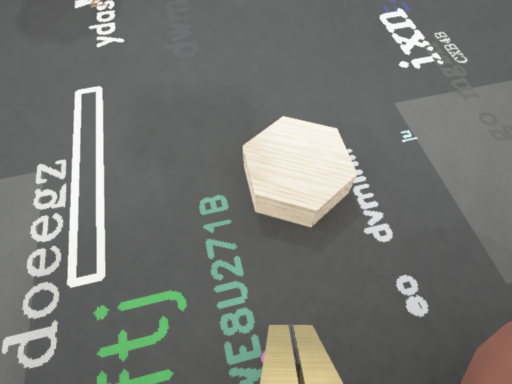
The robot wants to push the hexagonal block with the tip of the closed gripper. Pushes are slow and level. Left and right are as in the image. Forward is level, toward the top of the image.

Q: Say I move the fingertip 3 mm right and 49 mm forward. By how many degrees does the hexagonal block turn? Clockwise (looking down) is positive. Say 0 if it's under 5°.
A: 0
